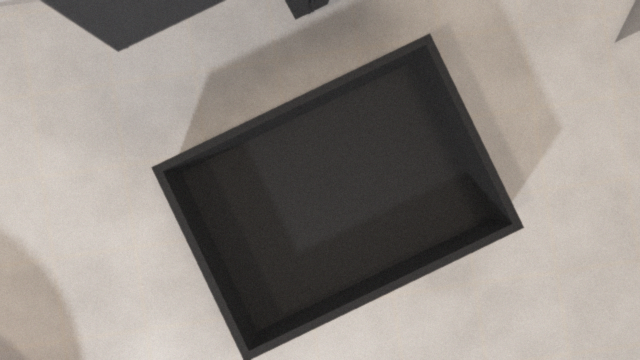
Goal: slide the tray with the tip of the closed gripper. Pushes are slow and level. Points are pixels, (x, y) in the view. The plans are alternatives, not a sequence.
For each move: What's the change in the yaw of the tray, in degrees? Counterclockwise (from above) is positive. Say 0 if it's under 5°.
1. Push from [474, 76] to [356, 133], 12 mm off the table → 13
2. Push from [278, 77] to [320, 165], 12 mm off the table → 0
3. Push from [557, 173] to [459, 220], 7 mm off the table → -9
